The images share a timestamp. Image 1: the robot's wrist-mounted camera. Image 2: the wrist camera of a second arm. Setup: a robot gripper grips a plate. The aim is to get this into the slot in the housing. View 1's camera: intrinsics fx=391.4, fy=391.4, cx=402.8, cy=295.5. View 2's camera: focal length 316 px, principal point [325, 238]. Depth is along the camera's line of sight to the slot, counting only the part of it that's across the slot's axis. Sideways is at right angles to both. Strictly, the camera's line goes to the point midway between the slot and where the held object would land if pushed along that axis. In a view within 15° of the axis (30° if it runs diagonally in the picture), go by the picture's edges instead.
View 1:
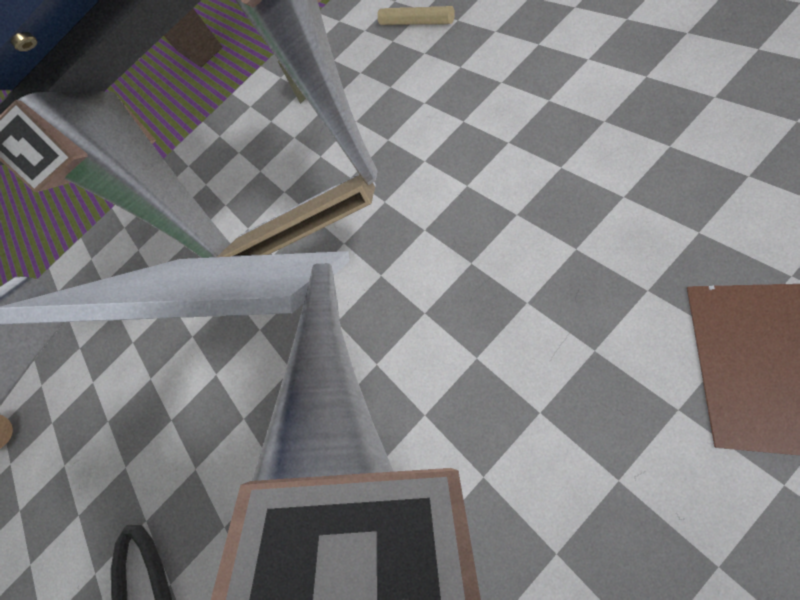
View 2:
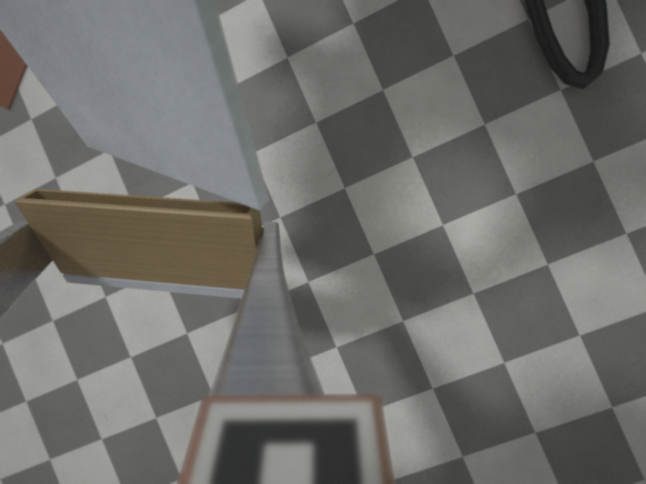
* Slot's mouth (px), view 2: [136, 201]
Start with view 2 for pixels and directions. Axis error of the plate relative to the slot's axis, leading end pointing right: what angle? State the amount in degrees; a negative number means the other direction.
11
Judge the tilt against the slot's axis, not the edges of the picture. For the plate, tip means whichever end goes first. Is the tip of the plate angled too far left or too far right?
Too far right
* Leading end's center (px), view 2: [168, 170]
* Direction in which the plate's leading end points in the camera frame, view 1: [0.05, -0.25, 0.97]
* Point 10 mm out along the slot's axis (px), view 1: [280, 245]
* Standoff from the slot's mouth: 7 mm
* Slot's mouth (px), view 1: [288, 234]
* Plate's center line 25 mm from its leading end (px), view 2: [98, 45]
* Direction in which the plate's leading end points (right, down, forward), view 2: [0.06, 0.64, 0.77]
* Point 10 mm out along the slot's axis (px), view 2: [120, 160]
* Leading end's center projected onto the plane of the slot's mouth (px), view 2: [176, 199]
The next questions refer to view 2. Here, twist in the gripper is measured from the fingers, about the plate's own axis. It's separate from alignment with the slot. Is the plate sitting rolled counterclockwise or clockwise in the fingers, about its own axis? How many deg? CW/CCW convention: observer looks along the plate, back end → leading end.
Counterclockwise, 1 degree
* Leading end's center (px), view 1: [263, 260]
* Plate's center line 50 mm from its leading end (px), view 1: [156, 304]
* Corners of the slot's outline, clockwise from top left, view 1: [216, 263], [359, 191], [365, 202], [224, 272]
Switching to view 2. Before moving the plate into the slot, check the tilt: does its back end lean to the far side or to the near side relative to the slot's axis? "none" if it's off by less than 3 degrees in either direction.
Near side
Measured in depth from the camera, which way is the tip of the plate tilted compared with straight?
Away from the camera
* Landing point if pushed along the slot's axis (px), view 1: [270, 251]
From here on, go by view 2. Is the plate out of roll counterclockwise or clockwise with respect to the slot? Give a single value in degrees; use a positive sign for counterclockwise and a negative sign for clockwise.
-23
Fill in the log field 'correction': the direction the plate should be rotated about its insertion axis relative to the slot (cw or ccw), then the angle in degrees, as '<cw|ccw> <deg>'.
ccw 23
